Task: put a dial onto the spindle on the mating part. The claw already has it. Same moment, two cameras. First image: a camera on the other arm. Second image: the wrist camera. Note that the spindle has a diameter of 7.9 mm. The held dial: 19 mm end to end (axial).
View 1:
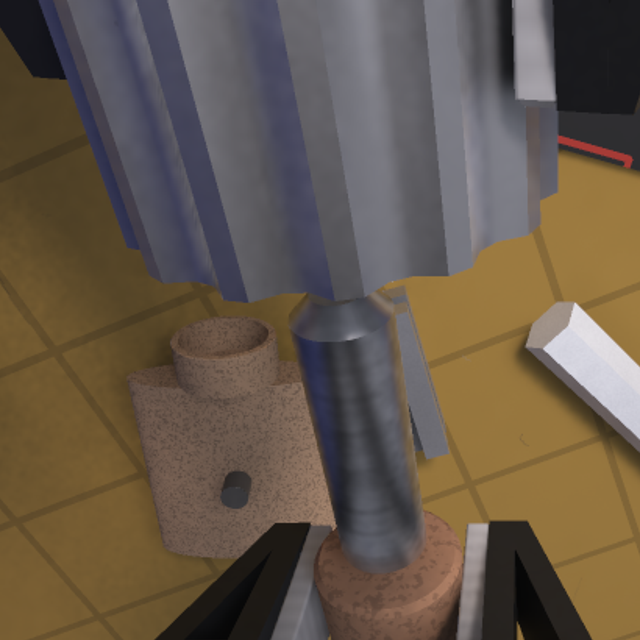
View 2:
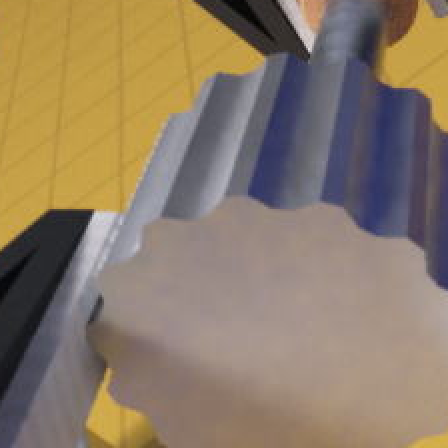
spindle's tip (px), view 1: (337, 291)
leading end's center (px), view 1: (344, 195)
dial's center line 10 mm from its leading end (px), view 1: (316, 35)
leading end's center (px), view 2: (313, 192)
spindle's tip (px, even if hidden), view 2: (333, 137)
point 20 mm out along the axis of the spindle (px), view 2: (305, 282)
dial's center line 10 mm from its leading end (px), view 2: (298, 267)
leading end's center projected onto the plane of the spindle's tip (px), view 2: (322, 148)
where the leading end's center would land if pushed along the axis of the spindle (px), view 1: (359, 284)
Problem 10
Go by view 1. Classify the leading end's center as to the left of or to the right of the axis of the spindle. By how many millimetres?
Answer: right, 1.6 mm
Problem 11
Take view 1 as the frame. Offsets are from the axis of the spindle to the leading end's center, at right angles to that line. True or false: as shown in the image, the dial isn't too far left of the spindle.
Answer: True
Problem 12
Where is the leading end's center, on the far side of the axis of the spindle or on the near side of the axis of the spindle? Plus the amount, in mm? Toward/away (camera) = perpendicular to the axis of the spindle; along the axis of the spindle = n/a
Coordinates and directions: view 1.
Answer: far side, 0.4 mm
